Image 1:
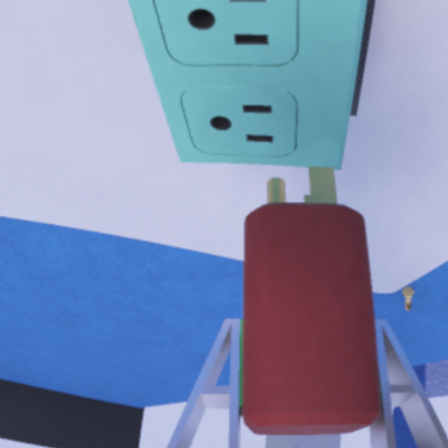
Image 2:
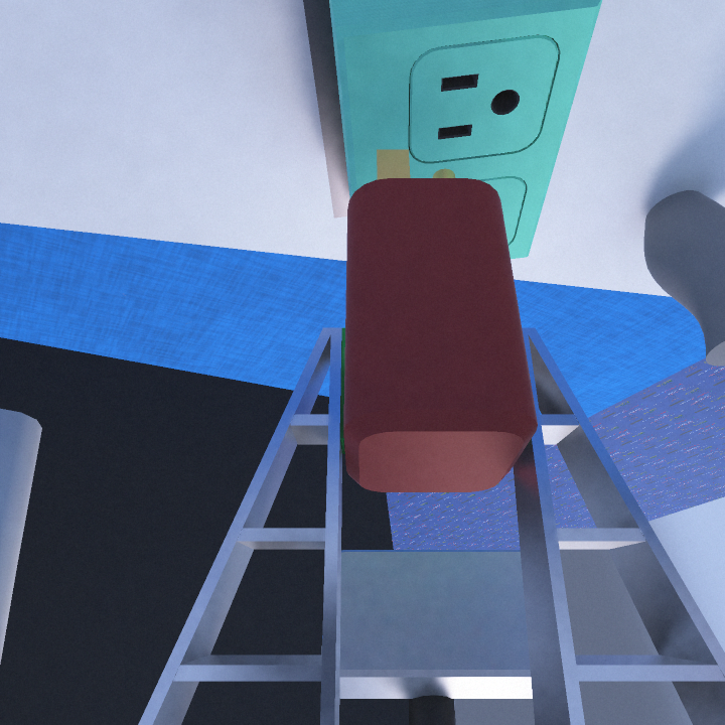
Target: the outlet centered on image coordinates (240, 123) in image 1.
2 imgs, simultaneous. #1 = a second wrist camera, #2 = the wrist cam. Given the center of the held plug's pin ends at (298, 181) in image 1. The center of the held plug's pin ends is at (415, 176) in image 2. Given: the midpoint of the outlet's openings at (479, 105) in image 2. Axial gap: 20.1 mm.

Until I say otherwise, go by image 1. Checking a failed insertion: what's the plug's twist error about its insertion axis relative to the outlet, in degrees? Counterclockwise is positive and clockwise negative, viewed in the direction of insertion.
-3°

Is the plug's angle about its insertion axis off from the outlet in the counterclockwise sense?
No.

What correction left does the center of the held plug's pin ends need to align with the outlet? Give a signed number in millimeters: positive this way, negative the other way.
18

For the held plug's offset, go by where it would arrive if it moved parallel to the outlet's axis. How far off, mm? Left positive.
-18 mm

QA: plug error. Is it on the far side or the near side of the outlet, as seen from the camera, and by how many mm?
Near side, 2 mm
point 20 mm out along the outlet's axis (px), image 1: (231, 177)
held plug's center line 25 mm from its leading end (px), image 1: (302, 266)
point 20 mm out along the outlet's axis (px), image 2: (499, 166)
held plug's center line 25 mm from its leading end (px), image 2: (421, 270)
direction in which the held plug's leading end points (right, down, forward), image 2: [0.00, -0.87, 0.50]
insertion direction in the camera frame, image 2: [-0.11, -0.86, 0.50]
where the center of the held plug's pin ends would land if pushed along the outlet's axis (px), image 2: (402, 114)
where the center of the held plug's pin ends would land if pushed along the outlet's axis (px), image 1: (302, 127)
